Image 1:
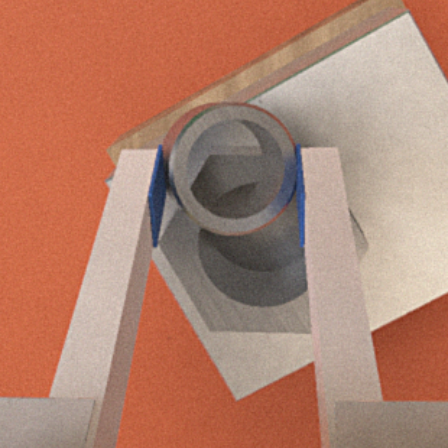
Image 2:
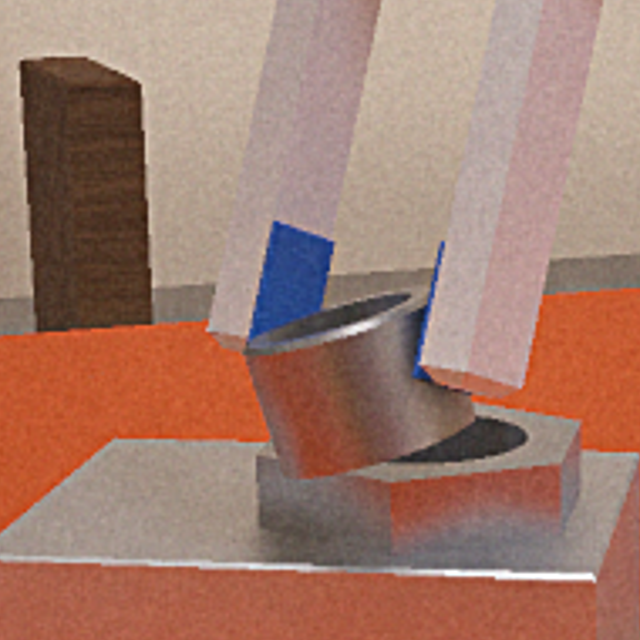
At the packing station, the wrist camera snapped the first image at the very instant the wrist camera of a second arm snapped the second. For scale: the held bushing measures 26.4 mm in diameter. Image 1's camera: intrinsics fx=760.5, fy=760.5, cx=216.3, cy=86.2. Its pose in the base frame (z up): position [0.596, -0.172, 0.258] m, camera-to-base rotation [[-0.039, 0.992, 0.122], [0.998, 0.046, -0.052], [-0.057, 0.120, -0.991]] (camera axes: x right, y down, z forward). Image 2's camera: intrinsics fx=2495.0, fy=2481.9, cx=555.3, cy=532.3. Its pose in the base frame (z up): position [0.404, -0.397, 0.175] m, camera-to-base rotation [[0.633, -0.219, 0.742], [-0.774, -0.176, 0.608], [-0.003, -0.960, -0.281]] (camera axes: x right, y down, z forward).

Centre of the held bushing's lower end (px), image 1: [219, 162]
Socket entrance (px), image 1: [262, 245]
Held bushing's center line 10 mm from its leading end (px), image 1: [228, 165]
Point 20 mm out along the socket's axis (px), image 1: [262, 277]
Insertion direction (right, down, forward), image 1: [0.06, -0.12, 0.99]
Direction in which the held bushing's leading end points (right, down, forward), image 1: [-0.19, 0.02, 0.98]
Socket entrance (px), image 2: [422, 437]
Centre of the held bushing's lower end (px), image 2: [379, 443]
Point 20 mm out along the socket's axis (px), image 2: [420, 296]
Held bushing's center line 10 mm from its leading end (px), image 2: [356, 371]
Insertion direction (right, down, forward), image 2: [0.00, 0.96, 0.28]
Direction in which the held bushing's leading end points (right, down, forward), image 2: [0.28, 0.93, 0.24]
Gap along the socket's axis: 5 mm
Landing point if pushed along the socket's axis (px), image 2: [380, 478]
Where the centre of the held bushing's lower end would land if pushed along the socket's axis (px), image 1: [220, 157]

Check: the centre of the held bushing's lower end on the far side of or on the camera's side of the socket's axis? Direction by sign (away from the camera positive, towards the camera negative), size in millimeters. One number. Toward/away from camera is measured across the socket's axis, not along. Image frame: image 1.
-19

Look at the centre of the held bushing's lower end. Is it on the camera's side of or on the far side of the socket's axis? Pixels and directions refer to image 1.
Camera's side

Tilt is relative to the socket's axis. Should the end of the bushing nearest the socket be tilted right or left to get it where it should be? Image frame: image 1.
right

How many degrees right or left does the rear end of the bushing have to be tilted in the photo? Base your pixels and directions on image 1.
13° left.

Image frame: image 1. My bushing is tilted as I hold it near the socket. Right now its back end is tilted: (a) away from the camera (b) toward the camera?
b

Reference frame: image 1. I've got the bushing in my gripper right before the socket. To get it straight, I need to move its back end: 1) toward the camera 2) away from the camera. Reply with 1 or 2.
2

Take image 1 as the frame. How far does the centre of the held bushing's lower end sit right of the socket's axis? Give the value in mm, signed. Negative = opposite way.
-11

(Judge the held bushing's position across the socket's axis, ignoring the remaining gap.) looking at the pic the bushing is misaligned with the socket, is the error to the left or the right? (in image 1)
to the left

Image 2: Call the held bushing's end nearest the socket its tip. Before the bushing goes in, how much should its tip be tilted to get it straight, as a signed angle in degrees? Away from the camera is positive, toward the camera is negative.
+3°

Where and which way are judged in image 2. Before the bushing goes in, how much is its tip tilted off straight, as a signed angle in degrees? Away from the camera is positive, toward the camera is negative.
-3°

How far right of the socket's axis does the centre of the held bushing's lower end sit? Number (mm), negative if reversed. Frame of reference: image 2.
-6

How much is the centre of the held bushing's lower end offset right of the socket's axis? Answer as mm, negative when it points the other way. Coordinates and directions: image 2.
-6
